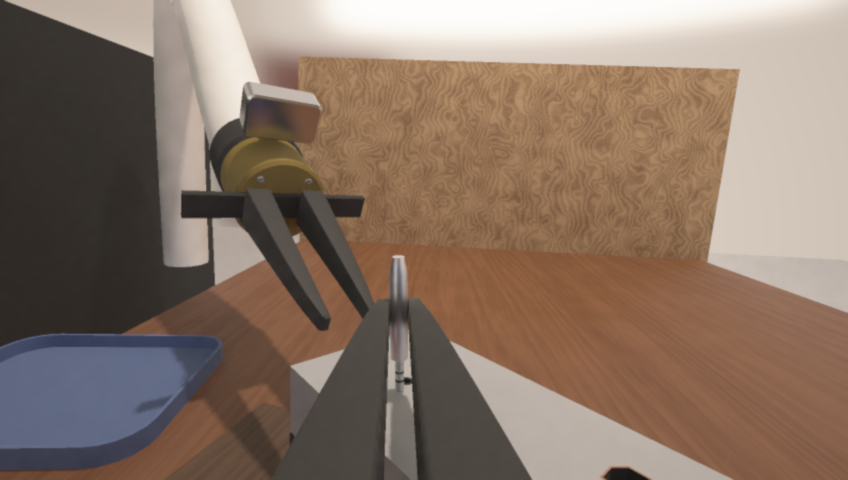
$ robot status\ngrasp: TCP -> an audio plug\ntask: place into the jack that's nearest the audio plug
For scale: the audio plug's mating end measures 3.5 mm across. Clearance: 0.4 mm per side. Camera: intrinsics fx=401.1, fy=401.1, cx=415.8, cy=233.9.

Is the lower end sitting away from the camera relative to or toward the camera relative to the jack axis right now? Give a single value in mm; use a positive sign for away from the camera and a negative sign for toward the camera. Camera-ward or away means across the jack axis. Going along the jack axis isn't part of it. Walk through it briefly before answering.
Lower end at x=399, y=390, jack at x=405, y=381
Gap along the axis ≈ 0.2 mm
Pushed straight in, it lands at x=399, y=390
Its miss has a component of 10.1 px toward the camera
Scale that way ≈ 1.34 px/mm
Offset = 10.1 / 1.34 = 7.5 mm
=> -7.5

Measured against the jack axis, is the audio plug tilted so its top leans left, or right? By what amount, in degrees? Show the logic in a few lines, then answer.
Lower end at x=399, y=390
50 mm back along its center line: x=398, y=267
If it were straight, that would be at x=404, y=267
The difference has a component of 6.2 px left
At about 2.68 px/mm, that's 6.2 / 2.68 = 2.3 mm
Its top leans asin(2.3 / 50) = 3° that way, so its lower end points right
=> left, 3°

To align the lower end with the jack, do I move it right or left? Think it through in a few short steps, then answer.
Lower end at x=399, y=390, jack at x=405, y=381
Gap along the axis ≈ 0.2 mm
Pushed straight in, it lands at x=399, y=390
Its miss has a component of 5.7 px left
Scale that way ≈ 2.47 px/mm
Offset = 5.7 / 2.47 = 2.3 mm
=> right
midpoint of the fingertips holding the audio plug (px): x=398, y=309
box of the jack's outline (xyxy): [400, 378, 410, 383]
